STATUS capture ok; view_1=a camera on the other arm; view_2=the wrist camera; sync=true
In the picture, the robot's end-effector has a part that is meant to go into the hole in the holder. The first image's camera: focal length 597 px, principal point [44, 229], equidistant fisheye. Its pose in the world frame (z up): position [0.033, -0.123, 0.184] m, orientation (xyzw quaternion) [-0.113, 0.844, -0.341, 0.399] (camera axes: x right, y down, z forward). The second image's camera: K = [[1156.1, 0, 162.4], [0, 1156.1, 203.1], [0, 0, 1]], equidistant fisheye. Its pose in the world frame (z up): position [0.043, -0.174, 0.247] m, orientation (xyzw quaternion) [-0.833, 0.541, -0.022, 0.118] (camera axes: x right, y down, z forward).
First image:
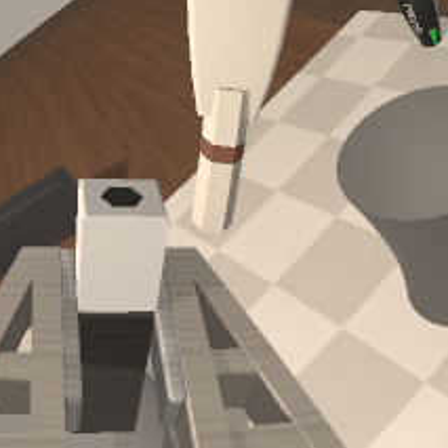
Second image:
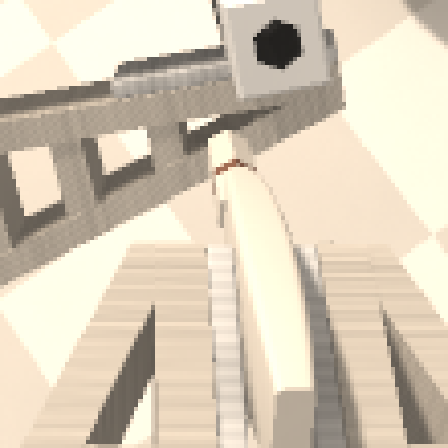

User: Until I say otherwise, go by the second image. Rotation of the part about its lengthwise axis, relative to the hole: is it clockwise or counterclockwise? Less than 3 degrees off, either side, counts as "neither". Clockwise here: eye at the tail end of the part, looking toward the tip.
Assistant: clockwise
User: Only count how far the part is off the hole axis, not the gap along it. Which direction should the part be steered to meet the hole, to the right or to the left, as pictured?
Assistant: It should be steered to the right.
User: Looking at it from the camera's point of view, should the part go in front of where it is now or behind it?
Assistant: front
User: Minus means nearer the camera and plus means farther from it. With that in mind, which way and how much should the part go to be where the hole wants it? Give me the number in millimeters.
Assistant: -7.6 mm
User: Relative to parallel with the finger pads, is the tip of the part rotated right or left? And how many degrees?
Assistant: 0 degrees
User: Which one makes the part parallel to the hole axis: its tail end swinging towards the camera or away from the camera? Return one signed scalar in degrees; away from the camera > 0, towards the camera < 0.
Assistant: 1
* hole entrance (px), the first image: [122, 196]
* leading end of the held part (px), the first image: [211, 223]
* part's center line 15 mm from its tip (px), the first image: [230, 81]
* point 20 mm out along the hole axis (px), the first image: [134, 13]
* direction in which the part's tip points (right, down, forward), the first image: [0.03, 0.82, 0.56]
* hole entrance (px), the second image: [278, 45]
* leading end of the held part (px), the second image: [227, 150]
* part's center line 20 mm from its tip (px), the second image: [248, 240]
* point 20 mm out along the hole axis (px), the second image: [312, 120]
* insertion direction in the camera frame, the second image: [-0.03, -0.40, 0.92]
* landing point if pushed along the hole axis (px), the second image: [226, 147]
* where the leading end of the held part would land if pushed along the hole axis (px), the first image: [210, 229]
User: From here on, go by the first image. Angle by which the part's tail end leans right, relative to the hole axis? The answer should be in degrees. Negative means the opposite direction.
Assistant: -1
